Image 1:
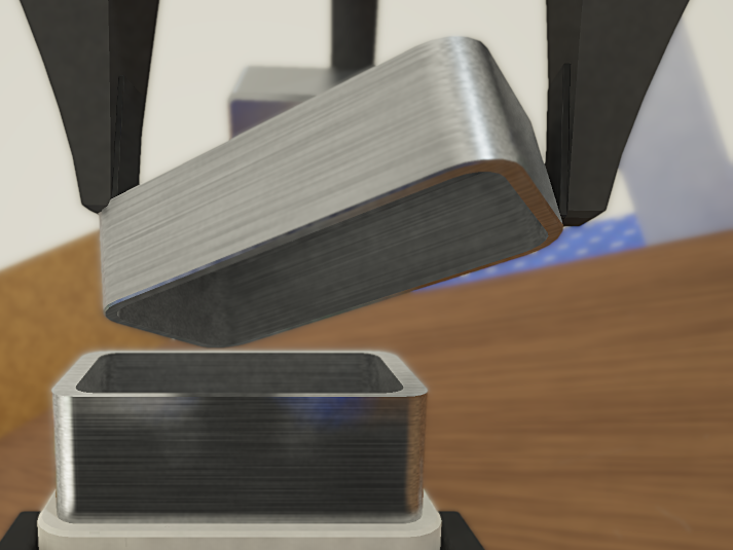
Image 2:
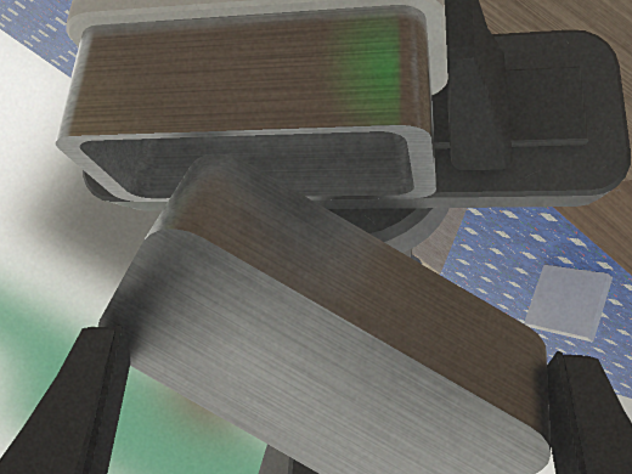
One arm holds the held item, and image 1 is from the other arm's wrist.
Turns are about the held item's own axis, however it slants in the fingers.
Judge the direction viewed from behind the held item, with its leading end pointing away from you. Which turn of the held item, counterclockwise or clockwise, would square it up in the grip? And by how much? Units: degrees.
25 deg counterclockwise

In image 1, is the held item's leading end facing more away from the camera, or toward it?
Toward

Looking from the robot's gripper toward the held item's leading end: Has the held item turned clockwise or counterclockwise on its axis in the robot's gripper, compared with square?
Clockwise

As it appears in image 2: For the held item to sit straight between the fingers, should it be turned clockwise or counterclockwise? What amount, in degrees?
25 deg counterclockwise
